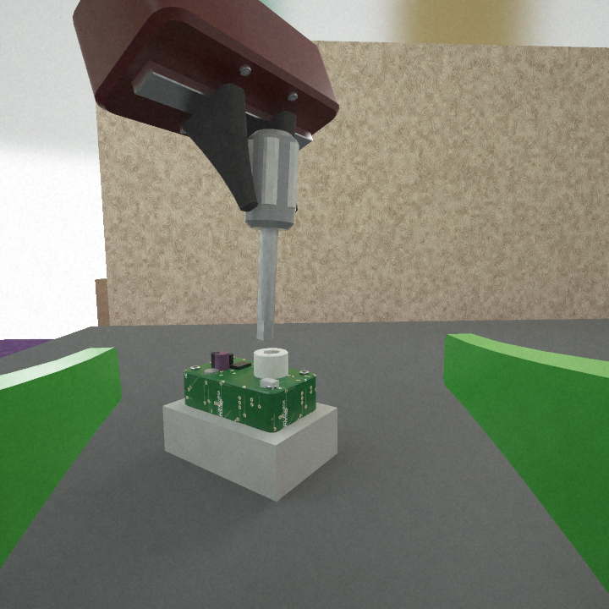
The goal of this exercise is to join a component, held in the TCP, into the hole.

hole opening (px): [270, 351]
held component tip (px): [265, 339]
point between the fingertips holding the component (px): [271, 211]
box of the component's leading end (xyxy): [258, 338, 271, 340]
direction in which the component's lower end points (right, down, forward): [-0.05, 0.99, 0.09]
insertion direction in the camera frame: [0.01, 0.99, 0.12]
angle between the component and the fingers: 24°
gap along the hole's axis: 0.006 m
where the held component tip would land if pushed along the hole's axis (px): [265, 351]
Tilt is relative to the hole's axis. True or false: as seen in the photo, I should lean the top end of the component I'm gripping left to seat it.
True
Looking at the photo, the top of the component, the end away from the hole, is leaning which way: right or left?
right
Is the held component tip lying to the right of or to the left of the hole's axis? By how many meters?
left, 0.003 m
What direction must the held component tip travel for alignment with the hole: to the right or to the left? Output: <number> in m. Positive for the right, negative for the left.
0.003
